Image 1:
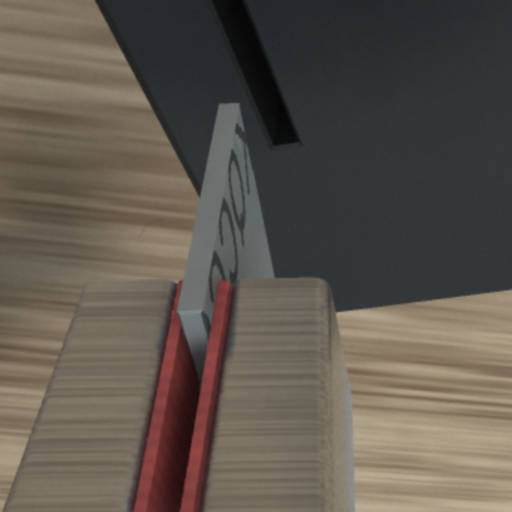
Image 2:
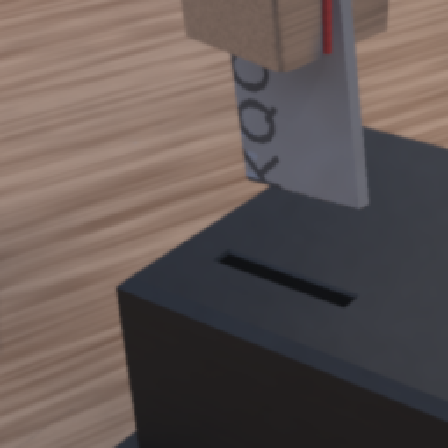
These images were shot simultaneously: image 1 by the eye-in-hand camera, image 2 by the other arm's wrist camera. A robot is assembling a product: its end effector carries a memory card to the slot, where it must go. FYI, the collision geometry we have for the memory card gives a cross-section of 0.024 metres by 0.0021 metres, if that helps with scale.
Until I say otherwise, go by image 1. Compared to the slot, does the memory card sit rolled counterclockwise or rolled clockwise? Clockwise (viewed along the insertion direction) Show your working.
Across its leading end, its midline runs from [240, 198] to [259, 197]
Matched to the slot, that would run from [240, 200] to [258, 196]
So it's rolled about 9° clockwise
So: clockwise

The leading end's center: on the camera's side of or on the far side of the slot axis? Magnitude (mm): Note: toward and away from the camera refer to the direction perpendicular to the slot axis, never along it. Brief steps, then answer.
Image 1: leading end at [249, 198], slot at [252, 64]
Image 2: leading end at [305, 192], slot at [284, 277]
Let g be the gap along the axis, d the offset away from image 1's camera, and s the offset to the right in image 1
s ≈ 2.0 mm
In image 1 it looks 14.1 mm out along the axis: 0.62 g + 0.79 d - 0.01 s = 14.1
In image 2 it looks 12.5 mm out along the axis: 0.85 g - 0.48 d + 0.23 s = 12.5
Solving: g = 16.8 mm, d = 4.7 mm
So: 4.7 mm to the far side

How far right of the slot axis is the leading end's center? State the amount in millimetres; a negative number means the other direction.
2.0

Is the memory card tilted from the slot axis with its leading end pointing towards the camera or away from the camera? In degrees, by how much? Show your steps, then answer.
Leading end at [249, 198]
10 mm back along its center line: [241, 255]
If it were straight, that would be at [239, 265]
The difference has a component of 9.2 px towards the camera
At about 6.36 px/mm, that's 9.2 / 6.36 = 1.4 mm
Its rear end leans asin(1.4 / 10) = 8° that way, so its leading end points away from the camera
So: 8° away
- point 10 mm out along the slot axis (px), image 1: [242, 121]
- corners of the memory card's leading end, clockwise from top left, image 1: [219, 102], [239, 101], [275, 280], [257, 281]
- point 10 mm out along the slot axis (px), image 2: [281, 222]
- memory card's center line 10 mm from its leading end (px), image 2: [298, 128]
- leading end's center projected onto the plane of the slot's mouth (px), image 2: [309, 287]
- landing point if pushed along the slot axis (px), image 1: [264, 99]
